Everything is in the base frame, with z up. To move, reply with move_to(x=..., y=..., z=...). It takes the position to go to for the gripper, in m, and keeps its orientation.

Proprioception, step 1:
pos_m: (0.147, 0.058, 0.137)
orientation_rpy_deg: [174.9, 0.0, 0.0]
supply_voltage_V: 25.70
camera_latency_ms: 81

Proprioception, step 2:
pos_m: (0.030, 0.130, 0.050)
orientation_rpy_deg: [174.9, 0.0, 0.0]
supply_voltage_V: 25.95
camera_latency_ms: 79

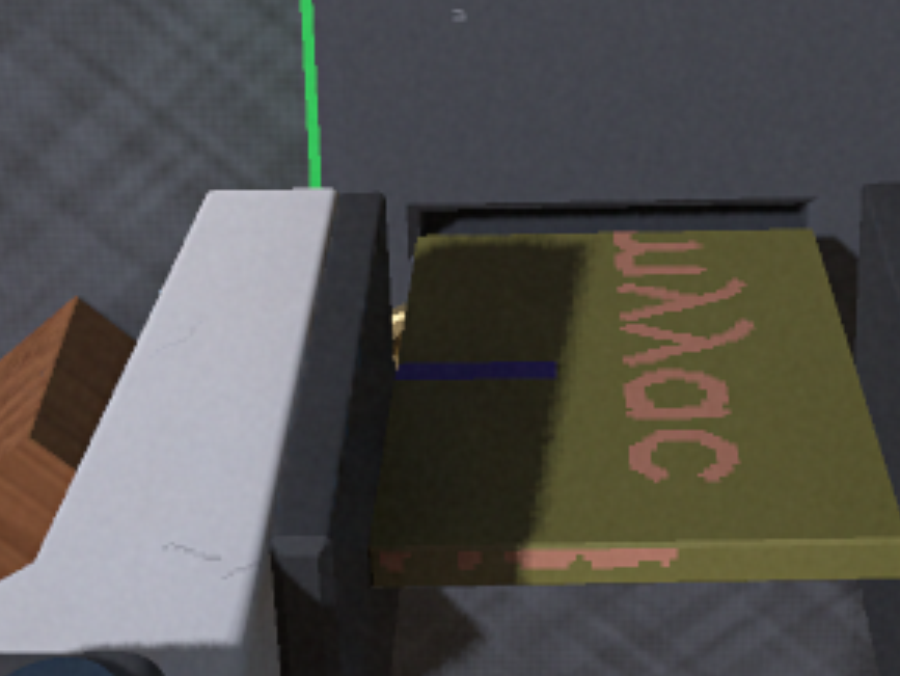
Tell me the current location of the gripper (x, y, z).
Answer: (0.030, 0.130, 0.050)

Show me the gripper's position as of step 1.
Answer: (0.147, 0.058, 0.137)

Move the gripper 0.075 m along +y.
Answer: move_to(x=0.030, y=0.205, z=0.050)
